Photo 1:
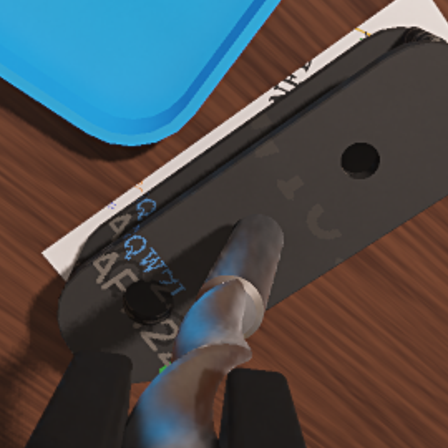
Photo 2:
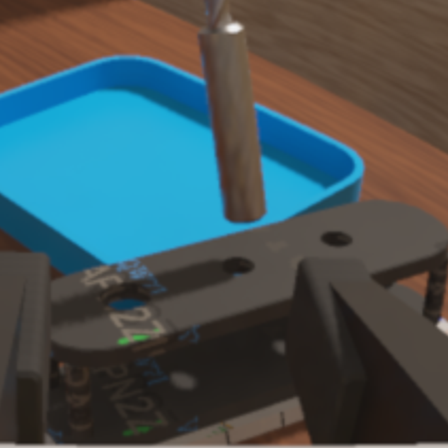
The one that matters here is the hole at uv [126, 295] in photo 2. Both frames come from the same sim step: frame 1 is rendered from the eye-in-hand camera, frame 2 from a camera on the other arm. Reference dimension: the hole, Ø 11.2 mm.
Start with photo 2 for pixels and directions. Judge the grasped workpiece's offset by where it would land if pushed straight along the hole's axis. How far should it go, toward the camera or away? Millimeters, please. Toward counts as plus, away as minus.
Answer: +15.4 mm
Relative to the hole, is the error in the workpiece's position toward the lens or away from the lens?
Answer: Away from the lens
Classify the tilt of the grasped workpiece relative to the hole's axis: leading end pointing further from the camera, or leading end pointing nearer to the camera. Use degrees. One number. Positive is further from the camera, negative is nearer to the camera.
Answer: -9
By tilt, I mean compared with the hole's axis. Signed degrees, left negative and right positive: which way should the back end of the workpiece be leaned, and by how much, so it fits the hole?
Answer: +7°
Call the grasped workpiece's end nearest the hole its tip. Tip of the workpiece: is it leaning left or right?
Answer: Right.
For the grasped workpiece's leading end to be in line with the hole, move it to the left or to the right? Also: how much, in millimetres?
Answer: 26.0 mm left
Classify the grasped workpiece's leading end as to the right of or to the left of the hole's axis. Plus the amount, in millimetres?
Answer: 26.0 mm right
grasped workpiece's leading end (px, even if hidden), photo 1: [258, 237]
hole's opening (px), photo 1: [147, 302]
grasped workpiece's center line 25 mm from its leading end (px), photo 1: [243, 274]
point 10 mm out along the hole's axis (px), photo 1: [143, 324]
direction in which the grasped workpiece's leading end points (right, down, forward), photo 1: [0.20, -0.16, 0.97]
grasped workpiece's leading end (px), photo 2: [245, 218]
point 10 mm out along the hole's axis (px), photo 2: [123, 254]
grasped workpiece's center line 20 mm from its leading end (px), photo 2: [234, 130]
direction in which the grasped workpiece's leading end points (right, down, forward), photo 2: [0.18, 0.90, 0.39]
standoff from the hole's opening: 10.2 mm
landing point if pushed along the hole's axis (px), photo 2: [244, 258]
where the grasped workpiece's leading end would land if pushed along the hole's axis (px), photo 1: [256, 219]
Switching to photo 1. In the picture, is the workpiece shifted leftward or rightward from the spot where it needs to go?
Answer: It's shifted rightward.
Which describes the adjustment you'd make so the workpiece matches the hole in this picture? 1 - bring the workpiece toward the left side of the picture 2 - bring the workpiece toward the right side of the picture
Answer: 1
